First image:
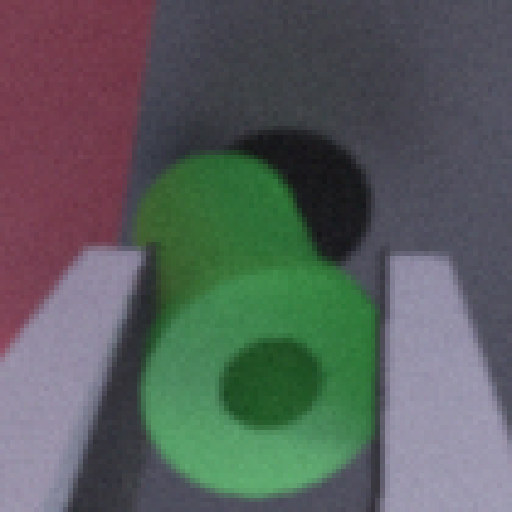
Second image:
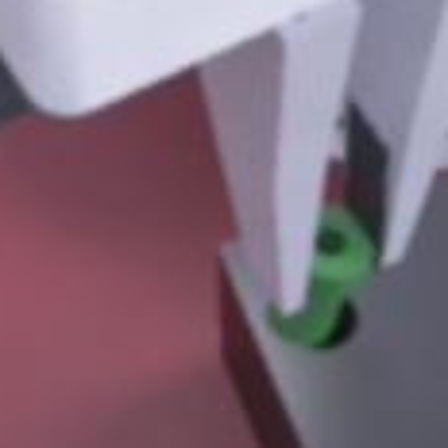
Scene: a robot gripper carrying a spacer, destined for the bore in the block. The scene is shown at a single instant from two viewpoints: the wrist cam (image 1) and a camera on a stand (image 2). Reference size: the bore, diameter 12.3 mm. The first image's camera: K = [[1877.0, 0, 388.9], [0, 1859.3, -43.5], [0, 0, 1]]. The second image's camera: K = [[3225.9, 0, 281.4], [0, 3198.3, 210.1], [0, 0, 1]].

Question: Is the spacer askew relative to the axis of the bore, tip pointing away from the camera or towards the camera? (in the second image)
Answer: Towards

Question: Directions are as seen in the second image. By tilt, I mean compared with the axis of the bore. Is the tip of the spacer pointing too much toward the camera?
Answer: Yes

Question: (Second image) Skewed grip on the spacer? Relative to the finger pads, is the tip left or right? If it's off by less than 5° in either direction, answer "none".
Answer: Left

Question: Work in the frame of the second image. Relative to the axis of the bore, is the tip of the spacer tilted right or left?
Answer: Left

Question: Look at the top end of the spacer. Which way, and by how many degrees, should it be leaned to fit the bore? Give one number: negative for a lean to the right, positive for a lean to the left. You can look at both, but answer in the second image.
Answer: +12.7°

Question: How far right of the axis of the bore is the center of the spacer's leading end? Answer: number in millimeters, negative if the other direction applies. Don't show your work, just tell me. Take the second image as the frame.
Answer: -4

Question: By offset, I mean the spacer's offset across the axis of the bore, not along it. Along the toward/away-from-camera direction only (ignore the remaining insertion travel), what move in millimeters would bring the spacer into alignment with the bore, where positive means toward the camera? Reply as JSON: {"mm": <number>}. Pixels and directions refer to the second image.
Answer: {"mm": -2}

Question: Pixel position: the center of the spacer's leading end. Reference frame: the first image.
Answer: [214, 227]

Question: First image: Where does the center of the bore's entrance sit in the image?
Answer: [287, 205]

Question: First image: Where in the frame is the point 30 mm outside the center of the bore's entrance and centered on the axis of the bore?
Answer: [253, 432]

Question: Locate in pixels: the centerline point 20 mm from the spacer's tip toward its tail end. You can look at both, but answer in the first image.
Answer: [267, 372]

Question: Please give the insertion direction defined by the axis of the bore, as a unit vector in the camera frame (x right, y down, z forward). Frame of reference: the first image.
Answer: [0.01, -0.30, 0.95]

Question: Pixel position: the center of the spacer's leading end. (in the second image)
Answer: [297, 318]

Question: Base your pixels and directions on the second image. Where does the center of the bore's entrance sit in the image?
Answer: [322, 318]

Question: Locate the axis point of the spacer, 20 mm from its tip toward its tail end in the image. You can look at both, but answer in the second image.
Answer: [326, 246]

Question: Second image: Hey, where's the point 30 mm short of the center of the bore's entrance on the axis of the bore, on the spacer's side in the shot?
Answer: [326, 226]

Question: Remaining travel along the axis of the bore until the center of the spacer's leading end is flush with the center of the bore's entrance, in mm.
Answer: 4 mm

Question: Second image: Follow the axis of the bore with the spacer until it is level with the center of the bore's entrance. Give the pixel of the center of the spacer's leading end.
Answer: [297, 330]

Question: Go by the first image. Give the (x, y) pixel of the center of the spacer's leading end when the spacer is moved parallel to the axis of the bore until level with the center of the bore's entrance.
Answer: [219, 202]
